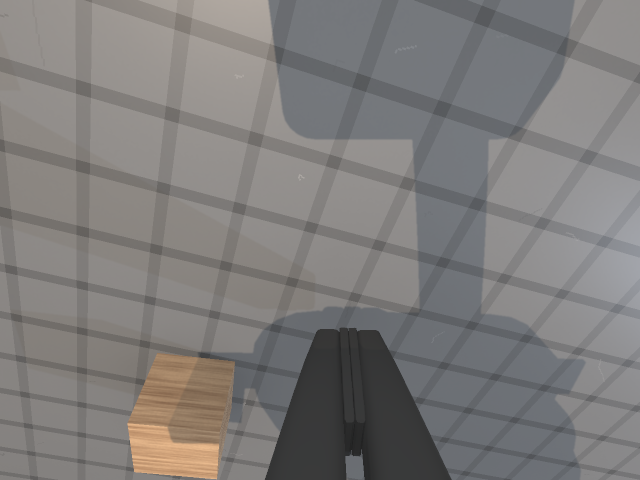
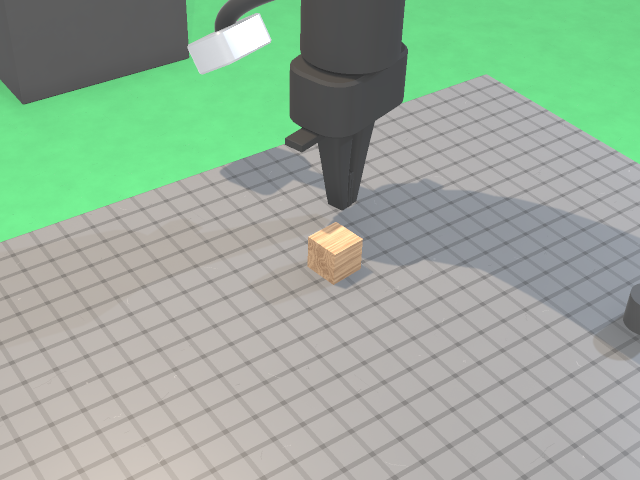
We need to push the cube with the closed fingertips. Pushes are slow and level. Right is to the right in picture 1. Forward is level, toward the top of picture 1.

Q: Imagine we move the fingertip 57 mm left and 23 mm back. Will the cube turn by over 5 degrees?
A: Yes

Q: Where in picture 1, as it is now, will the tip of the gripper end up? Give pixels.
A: (167, 394)

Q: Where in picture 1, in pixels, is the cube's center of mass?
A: (186, 414)

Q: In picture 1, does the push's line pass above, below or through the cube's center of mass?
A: Above it

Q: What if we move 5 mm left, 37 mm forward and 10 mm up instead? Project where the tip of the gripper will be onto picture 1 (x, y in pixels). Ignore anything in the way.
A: (330, 259)

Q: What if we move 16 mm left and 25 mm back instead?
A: (294, 399)
